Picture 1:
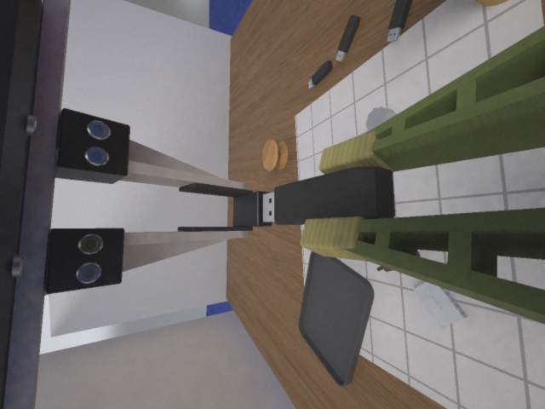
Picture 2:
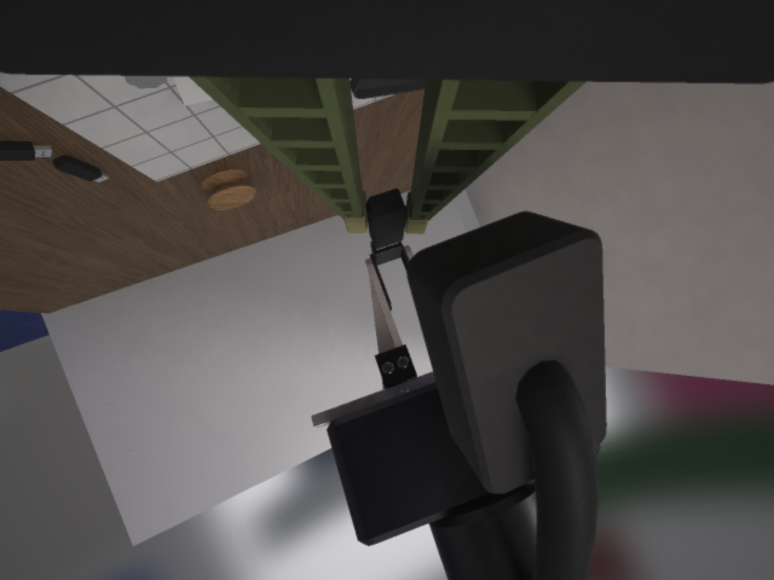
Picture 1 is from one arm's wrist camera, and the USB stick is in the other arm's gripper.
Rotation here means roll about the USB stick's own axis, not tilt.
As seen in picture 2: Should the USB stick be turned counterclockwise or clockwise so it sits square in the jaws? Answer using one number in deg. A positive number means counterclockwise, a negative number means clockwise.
-20.2
